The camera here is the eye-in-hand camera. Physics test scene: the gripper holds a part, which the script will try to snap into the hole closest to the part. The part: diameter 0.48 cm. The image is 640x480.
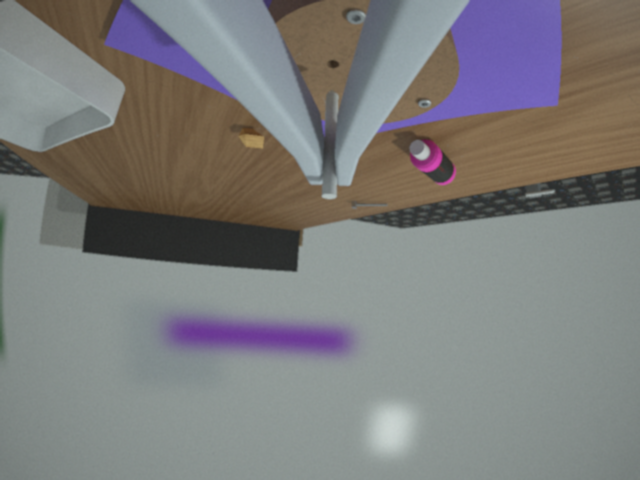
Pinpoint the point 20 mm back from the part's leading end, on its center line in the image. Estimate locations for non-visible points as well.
(331, 131)
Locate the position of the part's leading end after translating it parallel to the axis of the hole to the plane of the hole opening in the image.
(333, 70)
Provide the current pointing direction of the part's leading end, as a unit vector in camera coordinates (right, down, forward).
[0.04, -0.98, 0.19]
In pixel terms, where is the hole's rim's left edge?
(326, 63)
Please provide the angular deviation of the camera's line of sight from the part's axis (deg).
49
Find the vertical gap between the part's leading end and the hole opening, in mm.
11
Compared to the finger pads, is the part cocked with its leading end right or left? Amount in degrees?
2° left
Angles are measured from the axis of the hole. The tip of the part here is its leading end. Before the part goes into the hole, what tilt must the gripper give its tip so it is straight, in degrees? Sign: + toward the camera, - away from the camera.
+5°
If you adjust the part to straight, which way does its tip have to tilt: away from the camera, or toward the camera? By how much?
Toward the camera, 5 degrees
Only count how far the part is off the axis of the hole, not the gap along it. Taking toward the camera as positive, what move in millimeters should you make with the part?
4 mm
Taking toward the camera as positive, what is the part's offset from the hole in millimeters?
-4 mm
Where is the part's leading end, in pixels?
(332, 90)
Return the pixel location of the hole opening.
(332, 64)
